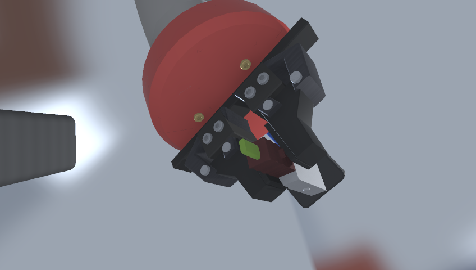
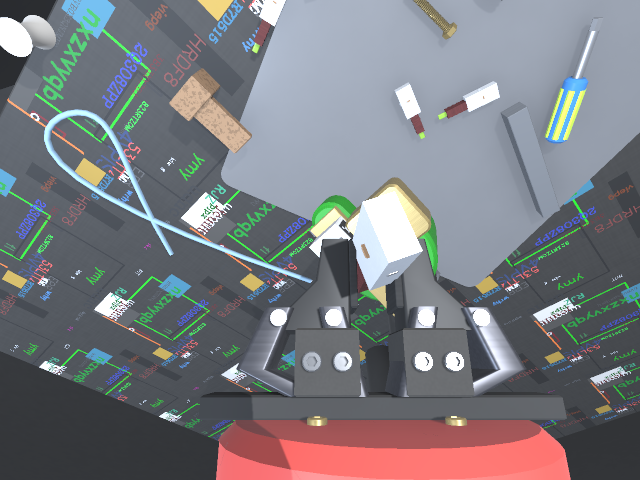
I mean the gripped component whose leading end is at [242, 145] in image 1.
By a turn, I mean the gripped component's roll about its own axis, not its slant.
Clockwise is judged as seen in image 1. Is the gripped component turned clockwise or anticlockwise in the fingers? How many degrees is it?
Clockwise, 19.5°
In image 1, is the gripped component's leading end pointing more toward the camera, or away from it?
Toward
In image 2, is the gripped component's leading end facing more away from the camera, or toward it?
Away
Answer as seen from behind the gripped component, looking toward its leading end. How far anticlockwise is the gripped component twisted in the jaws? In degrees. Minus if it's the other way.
19.5
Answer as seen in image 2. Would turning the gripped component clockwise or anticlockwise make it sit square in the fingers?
Clockwise
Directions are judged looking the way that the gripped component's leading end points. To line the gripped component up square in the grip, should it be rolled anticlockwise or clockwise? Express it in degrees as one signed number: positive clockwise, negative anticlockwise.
19.5
